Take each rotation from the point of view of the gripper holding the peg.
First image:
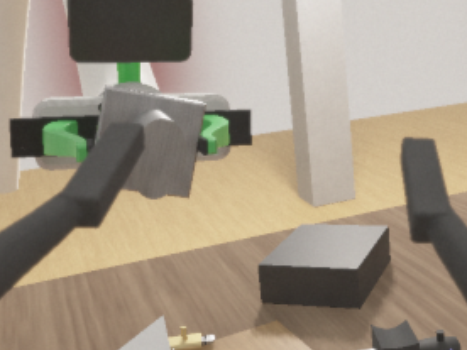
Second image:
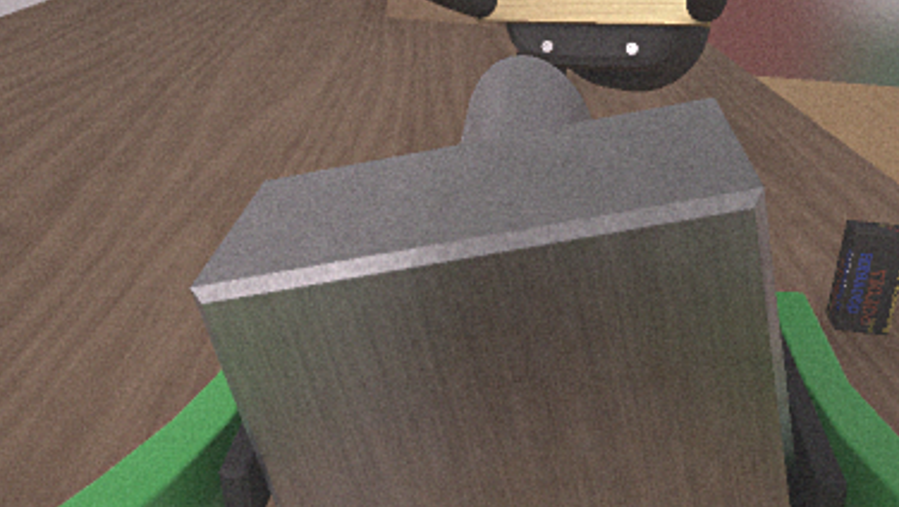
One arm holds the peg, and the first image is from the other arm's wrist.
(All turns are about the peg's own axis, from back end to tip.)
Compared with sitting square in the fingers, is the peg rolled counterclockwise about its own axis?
yes
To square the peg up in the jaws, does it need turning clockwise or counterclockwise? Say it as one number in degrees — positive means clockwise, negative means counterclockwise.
12.1
